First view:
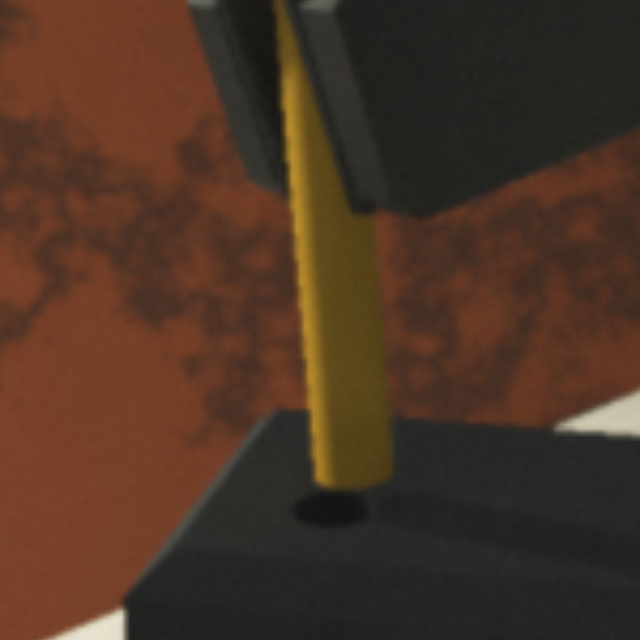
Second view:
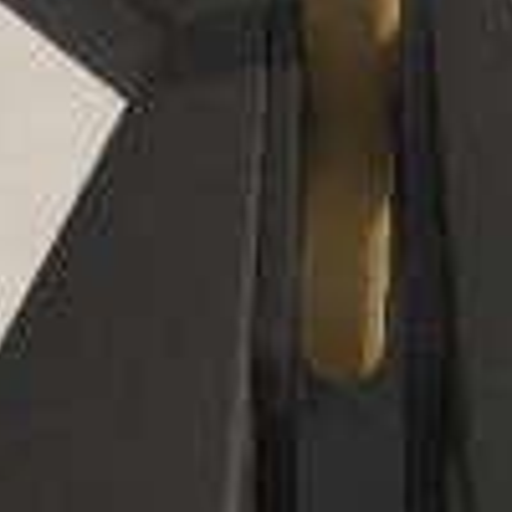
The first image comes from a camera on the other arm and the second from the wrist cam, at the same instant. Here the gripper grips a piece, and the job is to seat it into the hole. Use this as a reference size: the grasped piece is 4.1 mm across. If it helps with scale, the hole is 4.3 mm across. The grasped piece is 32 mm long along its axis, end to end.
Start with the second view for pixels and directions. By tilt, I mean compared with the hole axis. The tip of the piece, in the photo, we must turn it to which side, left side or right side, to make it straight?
right
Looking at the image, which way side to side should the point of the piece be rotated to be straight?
Right
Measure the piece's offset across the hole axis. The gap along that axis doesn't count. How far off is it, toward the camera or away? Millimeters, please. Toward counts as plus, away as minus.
+1.6 mm
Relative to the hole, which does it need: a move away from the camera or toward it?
away
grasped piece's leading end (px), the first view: (355, 474)
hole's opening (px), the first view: (333, 508)
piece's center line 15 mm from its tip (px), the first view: (332, 191)
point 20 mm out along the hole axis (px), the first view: (329, 127)
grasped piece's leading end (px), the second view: (342, 341)
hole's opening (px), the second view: (342, 324)
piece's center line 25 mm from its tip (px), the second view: (350, 37)
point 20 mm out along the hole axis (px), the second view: (307, 99)
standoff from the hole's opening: 1.4 mm
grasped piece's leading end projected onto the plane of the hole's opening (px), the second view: (344, 355)
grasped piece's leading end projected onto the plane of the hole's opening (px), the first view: (355, 499)
